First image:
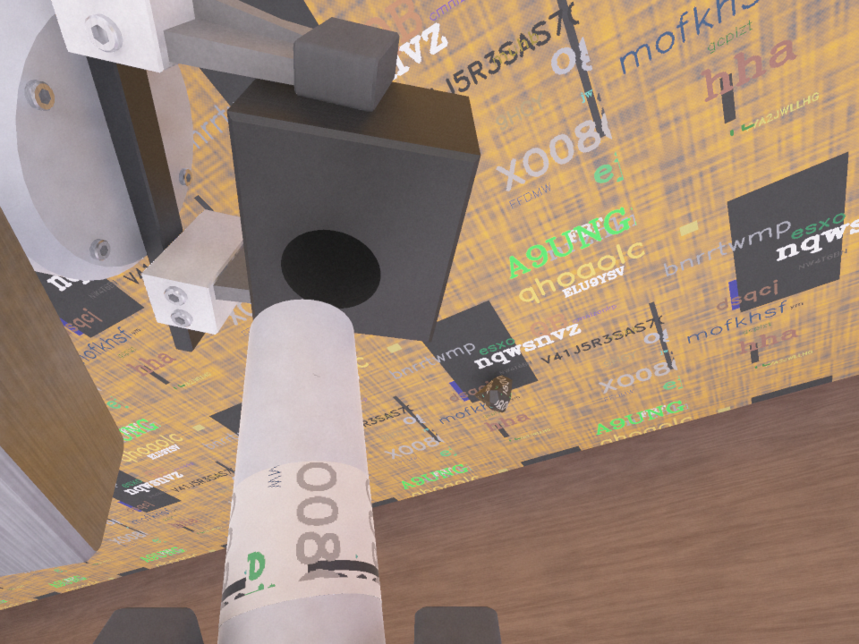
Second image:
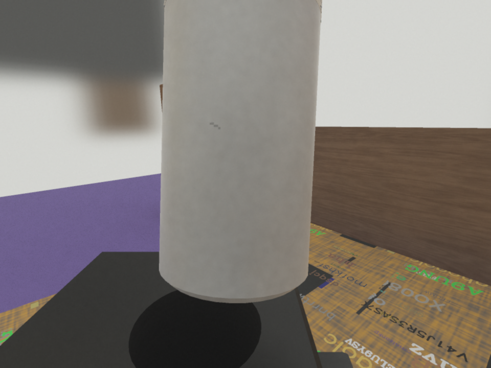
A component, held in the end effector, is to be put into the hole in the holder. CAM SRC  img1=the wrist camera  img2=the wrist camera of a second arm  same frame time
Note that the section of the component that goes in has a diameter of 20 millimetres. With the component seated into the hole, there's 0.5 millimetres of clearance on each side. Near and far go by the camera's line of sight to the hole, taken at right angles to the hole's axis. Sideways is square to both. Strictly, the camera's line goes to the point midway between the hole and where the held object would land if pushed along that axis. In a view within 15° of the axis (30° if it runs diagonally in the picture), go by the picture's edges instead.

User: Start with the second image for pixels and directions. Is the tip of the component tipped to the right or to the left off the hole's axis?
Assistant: left
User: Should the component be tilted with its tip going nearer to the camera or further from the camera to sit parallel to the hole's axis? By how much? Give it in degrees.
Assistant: further, 11 degrees
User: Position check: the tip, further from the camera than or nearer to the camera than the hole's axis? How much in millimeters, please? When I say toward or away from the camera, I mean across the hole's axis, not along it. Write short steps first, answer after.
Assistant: The second image: tip at (234,270), hole at (197,324)
The first image: tip at (303,331), hole at (331,272)
Let g be the gap along the axis, d the offset away from the second image's camera, and s the offset to the right in the second image
s ≈ 5.7 mm
In the second image it looks 5.9 mm out along the axis: 0.75 g + 0.66 d - 0.05 s = 5.9
In the first image it looks -2.6 mm across the axis (right is positive): 0.96 d + 0.29 s = -2.6
Solving: g = 12.1 mm, d = -4.4 mm
So: nearer, 4.4 mm
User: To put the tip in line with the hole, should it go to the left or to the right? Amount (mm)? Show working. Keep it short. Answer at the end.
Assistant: Tip at (234,270), hole at (197,324)
Gap along the axis ≈ 12.3 mm
Pushed straight in, it lands at (235,342)
Its miss has a component of 36.7 px to the right
Scale that way ≈ 6.4 px/mm
Offset = 36.7 / 6.4 = 5.7 mm
So: left, 5.7 mm
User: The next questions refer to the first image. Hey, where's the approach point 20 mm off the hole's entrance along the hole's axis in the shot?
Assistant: (314,340)
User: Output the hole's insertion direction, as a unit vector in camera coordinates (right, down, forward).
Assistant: [0.00, -0.69, 0.72]
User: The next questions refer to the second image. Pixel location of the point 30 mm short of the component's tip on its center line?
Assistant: (242,50)
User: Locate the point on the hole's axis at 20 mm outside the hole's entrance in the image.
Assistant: (191,209)
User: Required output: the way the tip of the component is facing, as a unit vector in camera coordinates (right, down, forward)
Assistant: [-0.04, 1.00, 0.05]
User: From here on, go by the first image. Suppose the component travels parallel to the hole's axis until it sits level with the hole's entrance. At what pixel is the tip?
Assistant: (314,292)
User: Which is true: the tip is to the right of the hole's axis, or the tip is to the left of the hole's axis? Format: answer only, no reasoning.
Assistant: left
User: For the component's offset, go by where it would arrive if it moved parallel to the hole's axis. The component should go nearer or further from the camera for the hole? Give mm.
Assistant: Nearer, 6.8 mm.
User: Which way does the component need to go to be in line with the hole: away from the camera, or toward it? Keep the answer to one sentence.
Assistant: It needs to go toward the camera.
